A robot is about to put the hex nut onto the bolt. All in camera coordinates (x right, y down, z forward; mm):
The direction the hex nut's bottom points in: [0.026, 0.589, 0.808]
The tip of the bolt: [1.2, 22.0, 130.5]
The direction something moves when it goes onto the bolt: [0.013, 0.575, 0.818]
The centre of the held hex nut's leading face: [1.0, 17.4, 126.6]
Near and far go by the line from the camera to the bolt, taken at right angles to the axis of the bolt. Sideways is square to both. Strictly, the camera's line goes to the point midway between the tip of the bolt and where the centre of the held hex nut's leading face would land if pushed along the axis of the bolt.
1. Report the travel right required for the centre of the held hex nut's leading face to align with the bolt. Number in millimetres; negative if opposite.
+0.1
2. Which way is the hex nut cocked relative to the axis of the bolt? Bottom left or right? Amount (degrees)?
1° right
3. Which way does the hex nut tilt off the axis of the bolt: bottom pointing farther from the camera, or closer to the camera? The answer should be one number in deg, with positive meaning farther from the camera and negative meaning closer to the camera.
-1
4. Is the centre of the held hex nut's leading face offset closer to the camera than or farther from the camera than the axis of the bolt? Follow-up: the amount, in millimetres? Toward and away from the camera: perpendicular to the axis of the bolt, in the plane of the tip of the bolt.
1.5 mm farther
